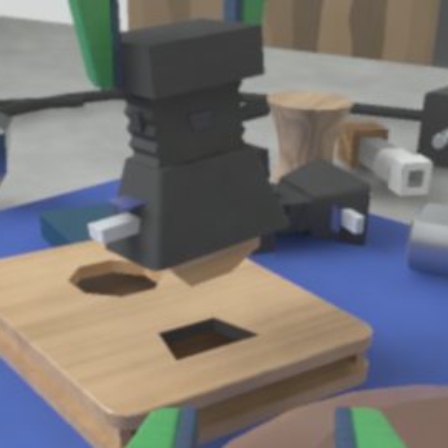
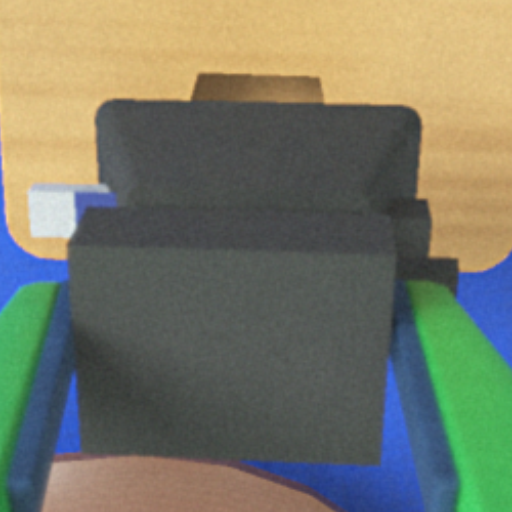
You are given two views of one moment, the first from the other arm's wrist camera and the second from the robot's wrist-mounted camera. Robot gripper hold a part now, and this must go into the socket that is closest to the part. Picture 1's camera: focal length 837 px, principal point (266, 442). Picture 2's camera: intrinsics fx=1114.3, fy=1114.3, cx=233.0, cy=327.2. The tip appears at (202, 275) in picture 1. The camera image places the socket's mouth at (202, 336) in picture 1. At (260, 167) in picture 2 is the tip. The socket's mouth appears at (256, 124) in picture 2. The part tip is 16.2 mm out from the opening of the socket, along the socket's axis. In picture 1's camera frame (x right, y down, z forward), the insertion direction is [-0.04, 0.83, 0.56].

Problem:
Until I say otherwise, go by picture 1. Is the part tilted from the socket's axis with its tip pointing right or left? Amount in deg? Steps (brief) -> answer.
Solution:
Tip at (202, 275)
50 mm back along its center line: (178, 49)
If it were straight, that would be at (203, 49)
The difference has a component of 24.7 px left
At about 4.83 px/mm, that's 24.7 / 4.83 = 5.1 mm
Its rear end leans asin(5.1 / 50) = 6° that way, so its tip points right
Final answer: Right, 6°

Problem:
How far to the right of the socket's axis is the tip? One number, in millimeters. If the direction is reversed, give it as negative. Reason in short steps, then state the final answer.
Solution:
Tip at (202, 275), socket at (202, 336)
Gap along the axis ≈ 16.2 mm
Pushed straight in, it lands at (202, 335)
Its miss has a component of 0.3 px right
Scale that way ≈ 3.98 px/mm
Offset = 0.3 / 3.98 = 0.1 mm
Final answer: 0.1

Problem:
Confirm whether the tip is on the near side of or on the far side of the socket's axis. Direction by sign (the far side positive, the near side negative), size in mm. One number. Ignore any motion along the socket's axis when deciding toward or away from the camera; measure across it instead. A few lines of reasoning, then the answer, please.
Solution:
Picture 1: tip at (202, 275), socket at (202, 336)
Picture 2: tip at (260, 167), socket at (256, 124)
Let g be the gap along the axis, d the offset away from picture 1's camera, and s the offset to the right in picture 1
s ≈ 0.1 mm
In picture 1 it looks 14.5 mm out along the axis: 0.89 g + 0.45 d = 14.5
In picture 2 it looks 5.6 mm out along the axis: 0.34 g - 0.71 d + 0.61 s = 5.6
Solving: g = 16.3 mm, d = 0.0 mm
Final answer: 0.0

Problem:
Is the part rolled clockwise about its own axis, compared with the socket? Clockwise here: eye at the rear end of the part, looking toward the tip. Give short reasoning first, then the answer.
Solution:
Across its tip, its midline runs from (183, 282) to (222, 268)
Matched to the socket, that would run from (182, 282) to (222, 268)
So it's rolled about 2° counterclockwise
Final answer: No
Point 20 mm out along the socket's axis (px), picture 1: (202, 260)
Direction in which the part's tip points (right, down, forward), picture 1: [0.06, 0.83, 0.56]
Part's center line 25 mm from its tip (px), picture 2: (248, 239)
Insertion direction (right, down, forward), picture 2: [-0.01, -0.51, 0.86]
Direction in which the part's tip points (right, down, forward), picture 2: [0.07, -0.45, 0.89]
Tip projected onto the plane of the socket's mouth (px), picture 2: (257, 124)
